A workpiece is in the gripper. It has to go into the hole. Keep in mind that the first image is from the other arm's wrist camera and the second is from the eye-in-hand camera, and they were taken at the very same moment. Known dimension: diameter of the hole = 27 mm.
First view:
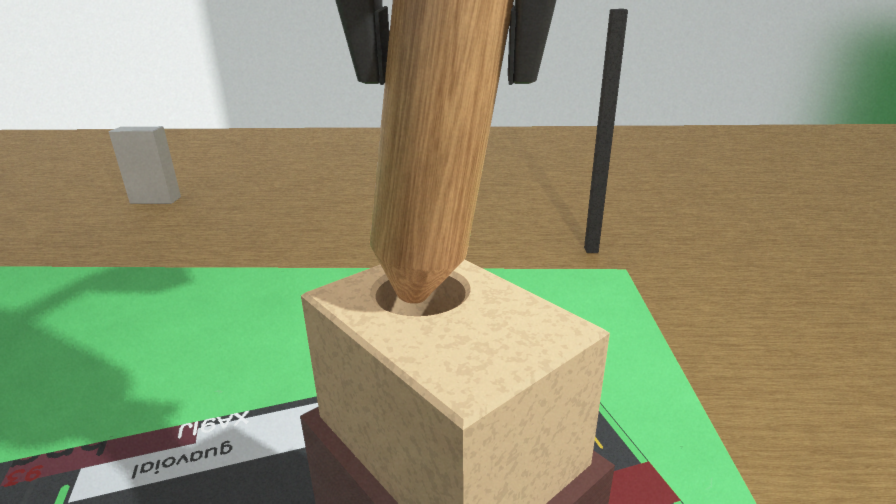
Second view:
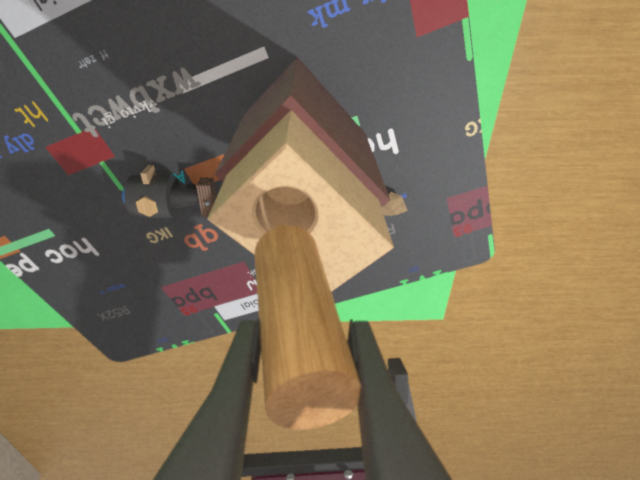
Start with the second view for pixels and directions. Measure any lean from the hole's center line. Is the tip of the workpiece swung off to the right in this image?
No.
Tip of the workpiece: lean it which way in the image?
Right
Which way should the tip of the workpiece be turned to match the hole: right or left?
Right
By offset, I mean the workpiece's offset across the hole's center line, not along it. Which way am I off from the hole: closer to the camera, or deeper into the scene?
Deeper into the scene.
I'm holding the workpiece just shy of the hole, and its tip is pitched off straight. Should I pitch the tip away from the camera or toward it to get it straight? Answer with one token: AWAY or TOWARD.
TOWARD
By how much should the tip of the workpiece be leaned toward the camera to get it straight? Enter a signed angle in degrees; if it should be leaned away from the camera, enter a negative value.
2°
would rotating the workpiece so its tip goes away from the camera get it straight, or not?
no
